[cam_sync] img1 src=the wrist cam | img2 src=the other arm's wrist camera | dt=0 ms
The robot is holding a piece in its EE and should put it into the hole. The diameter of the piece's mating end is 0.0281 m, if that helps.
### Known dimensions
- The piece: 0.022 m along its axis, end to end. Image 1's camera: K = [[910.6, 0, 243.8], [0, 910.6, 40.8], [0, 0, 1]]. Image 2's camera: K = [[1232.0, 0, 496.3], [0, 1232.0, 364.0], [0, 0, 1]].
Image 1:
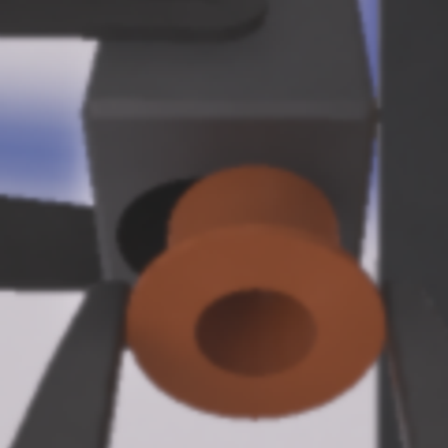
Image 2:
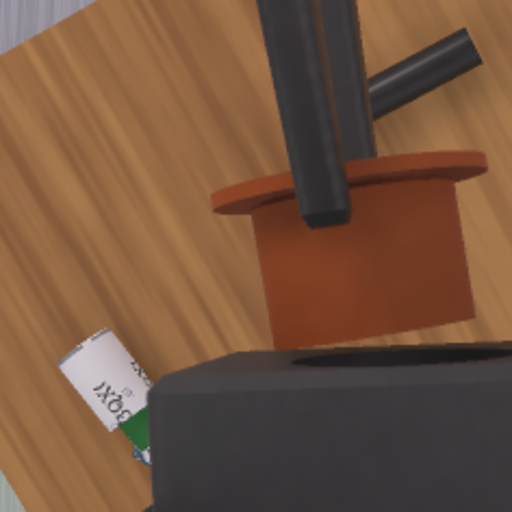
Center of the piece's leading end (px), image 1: (253, 233)
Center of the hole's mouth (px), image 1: (203, 240)
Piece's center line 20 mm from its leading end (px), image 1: (255, 324)
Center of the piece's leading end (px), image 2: (376, 334)
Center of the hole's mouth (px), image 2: (406, 356)
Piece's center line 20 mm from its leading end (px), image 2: (352, 190)
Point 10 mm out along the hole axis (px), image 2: (403, 280)
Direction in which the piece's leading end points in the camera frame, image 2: [0.16, 0.99, 0.07]
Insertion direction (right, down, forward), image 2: [0.04, 1.00, 0.08]
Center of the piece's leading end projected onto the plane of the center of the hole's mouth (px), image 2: (377, 353)
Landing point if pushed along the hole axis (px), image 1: (253, 221)
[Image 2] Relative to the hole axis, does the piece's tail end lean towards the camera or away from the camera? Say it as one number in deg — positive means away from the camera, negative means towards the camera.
1.3
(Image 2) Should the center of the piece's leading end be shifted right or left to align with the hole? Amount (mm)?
Right, 4 mm
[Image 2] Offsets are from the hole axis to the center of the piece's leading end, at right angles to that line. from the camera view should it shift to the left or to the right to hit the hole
to the right
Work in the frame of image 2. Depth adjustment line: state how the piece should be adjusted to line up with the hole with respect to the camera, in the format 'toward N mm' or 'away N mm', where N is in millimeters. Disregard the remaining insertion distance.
toward 9 mm
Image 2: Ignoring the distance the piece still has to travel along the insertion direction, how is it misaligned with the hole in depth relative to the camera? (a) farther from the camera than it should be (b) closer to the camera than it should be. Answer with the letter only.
a
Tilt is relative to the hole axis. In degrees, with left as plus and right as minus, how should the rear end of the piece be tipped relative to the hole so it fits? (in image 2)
-6.8°
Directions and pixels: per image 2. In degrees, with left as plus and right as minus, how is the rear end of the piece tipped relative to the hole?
+6.8°
